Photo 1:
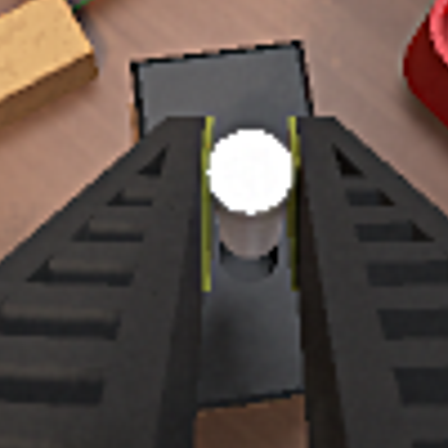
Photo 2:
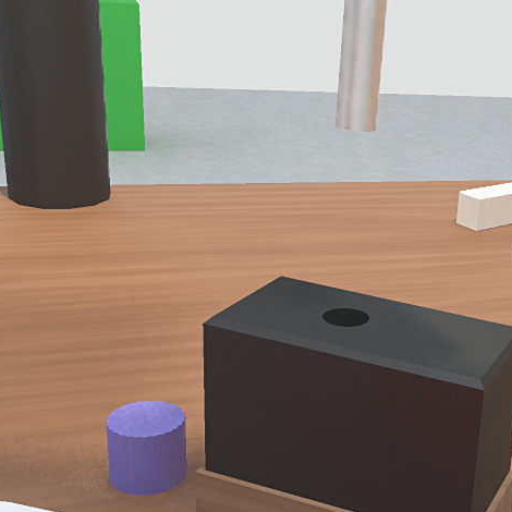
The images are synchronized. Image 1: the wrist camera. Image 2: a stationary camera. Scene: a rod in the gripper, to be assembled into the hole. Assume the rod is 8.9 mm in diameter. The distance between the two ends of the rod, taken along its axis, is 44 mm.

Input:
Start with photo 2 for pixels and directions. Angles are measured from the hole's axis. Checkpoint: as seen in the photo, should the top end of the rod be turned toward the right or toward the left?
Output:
left

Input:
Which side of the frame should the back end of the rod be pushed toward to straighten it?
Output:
Left

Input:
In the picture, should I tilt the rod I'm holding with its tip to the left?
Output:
No

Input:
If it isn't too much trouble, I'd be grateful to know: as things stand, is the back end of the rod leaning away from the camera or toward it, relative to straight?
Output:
Away

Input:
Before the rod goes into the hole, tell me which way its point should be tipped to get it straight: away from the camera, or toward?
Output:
Away

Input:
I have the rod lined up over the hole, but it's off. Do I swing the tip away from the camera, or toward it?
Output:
Away from the camera.

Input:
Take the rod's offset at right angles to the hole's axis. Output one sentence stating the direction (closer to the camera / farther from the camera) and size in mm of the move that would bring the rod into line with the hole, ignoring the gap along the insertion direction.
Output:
Move it 2.8 mm closer to the camera.
